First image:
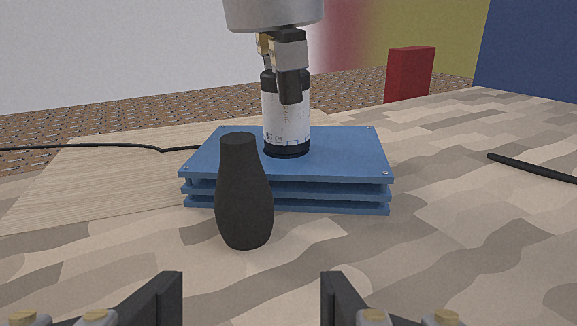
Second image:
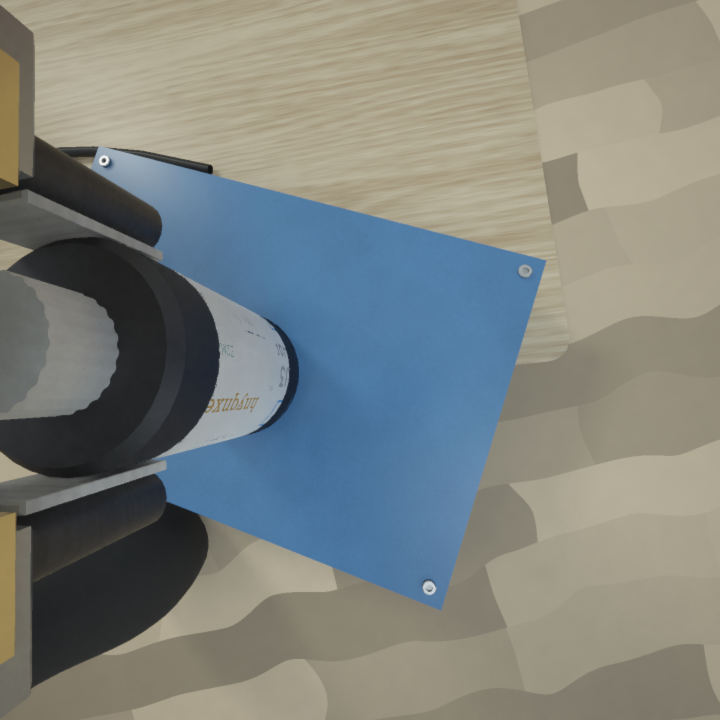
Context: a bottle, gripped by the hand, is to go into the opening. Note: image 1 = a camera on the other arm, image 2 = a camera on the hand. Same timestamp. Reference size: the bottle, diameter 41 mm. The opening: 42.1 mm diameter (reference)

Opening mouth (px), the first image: [286, 149]
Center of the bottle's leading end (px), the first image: [287, 147]
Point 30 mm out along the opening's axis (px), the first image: [285, 117]
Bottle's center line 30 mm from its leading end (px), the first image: [286, 115]
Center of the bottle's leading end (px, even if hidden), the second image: [239, 373]
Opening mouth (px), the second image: [239, 373]
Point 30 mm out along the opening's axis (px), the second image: [190, 367]
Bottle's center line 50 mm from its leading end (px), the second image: [135, 361]
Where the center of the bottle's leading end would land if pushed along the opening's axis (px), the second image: [241, 374]
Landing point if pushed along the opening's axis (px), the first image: [287, 149]
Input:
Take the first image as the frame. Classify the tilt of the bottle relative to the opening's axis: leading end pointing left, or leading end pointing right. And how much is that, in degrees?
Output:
0 degrees
